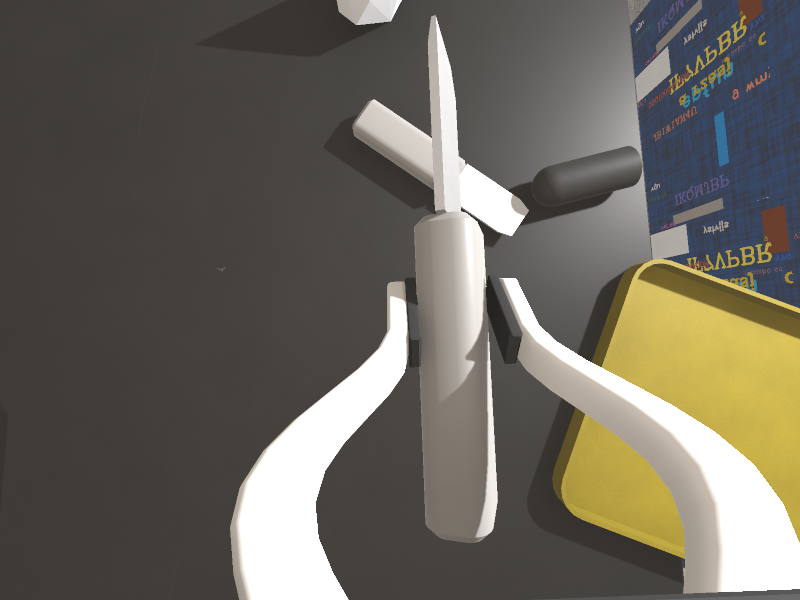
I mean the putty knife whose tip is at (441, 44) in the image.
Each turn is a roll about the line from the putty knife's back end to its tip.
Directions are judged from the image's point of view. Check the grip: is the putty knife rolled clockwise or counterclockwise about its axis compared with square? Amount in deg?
counterclockwise, 19°
